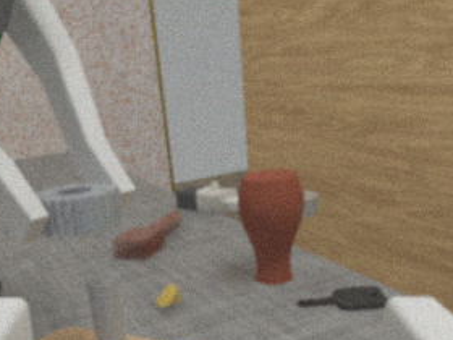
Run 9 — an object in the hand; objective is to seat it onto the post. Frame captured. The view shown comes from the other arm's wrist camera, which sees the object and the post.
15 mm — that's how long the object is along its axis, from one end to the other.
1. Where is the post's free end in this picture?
(100, 281)

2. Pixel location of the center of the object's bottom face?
(80, 225)

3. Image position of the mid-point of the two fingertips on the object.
(80, 215)

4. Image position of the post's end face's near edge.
(101, 286)

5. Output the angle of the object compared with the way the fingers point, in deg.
41 degrees

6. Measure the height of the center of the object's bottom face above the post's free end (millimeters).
28 mm

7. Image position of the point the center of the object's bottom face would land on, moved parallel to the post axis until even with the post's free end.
(92, 284)

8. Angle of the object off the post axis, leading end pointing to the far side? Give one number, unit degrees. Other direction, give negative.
-1

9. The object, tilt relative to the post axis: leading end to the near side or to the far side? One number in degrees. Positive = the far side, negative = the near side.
-1
